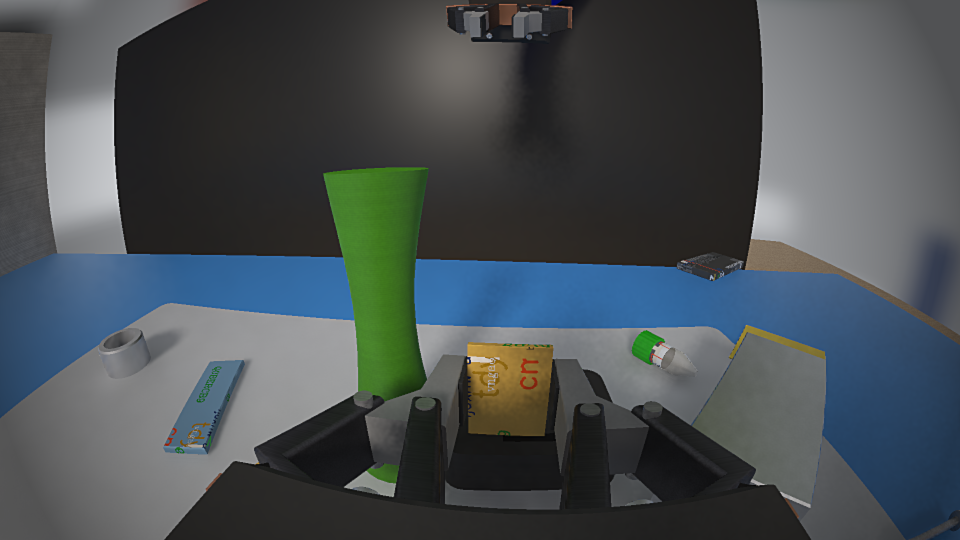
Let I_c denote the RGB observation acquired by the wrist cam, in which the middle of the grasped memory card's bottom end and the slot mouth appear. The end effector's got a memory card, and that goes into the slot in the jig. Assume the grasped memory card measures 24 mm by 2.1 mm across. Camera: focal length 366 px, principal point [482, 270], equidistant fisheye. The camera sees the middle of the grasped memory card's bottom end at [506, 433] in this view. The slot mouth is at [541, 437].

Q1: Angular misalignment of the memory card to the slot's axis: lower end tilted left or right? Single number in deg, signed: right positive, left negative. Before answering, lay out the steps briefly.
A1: Lower end at [506, 433]
30 mm back along its center line: [510, 351]
If it were straight, that would be at [511, 355]
The difference has a component of 2.2 px left
At about 3.58 px/mm, that's 2.2 / 3.58 = 0.6 mm
Its top leans asin(0.6 / 30) = 1° that way, so its lower end points right
Answer: 1

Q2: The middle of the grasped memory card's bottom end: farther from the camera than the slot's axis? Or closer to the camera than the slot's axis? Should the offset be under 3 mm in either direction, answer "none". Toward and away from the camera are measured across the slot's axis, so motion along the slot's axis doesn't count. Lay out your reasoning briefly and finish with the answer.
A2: Lower end at [506, 433], slot at [541, 437]
Gap along the axis ≈ 3.9 mm
Pushed straight in, it lands at [505, 442]
Its miss has a component of 7.9 px closer to the camera
Scale that way ≈ 2.07 px/mm
Offset = 7.9 / 2.07 = 3.8 mm
Answer: closer

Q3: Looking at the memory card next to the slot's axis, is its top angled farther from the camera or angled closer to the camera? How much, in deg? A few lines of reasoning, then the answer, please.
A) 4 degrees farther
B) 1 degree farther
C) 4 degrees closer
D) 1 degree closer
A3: Lower end at [506, 433]
30 mm back along its center line: [510, 351]
If it were straight, that would be at [511, 355]
The difference has a component of 4.1 px farther from the camera
At about 1.86 px/mm, that's 4.1 / 1.86 = 2.2 mm
Its top leans asin(2.2 / 30) = 4° that way, so its lower end points closer to the camera
Answer: A

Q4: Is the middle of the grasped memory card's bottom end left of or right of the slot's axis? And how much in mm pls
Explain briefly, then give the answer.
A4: Lower end at [506, 433], slot at [541, 437]
Gap along the axis ≈ 3.9 mm
Pushed straight in, it lands at [505, 442]
Its miss has a component of 35.2 px left
Scale that way ≈ 3.05 px/mm
Offset = 35.2 / 3.05 = 11.5 mm
Answer: 11.5 mm left

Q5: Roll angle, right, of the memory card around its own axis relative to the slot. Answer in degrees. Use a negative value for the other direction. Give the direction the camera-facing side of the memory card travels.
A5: -3
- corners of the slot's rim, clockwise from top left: [502, 433], [578, 432], [580, 440], [502, 441]
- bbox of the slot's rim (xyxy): [502, 432, 580, 441]
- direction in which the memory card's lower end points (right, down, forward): [-0.01, 0.97, 0.24]
